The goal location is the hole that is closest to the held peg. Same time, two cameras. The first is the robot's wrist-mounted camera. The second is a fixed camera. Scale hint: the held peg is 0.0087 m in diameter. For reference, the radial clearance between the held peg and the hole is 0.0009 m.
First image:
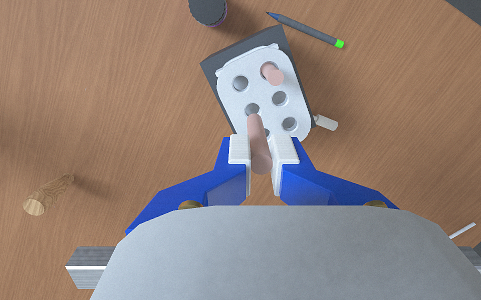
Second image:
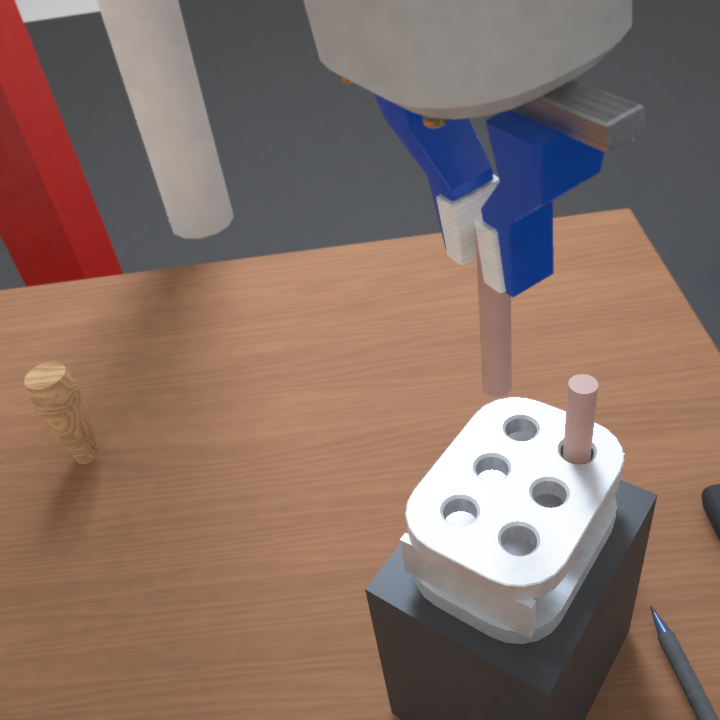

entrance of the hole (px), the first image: (252, 110)
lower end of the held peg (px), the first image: (254, 120)
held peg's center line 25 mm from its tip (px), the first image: (256, 136)
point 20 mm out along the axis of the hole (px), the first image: (254, 119)
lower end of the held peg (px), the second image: (497, 386)
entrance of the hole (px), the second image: (491, 467)
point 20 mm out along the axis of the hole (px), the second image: (491, 424)
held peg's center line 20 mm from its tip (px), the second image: (495, 334)
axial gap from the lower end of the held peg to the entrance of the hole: 32.9 mm
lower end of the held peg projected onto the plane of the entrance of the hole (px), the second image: (497, 460)
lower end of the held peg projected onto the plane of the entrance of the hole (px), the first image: (250, 106)
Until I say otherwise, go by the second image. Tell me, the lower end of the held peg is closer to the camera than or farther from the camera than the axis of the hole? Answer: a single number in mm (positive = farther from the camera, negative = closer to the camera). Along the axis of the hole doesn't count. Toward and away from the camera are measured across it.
3.1
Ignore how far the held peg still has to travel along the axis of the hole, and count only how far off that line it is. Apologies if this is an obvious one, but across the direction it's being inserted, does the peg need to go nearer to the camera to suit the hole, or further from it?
nearer
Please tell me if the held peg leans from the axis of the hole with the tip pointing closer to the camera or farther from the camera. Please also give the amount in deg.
1° closer
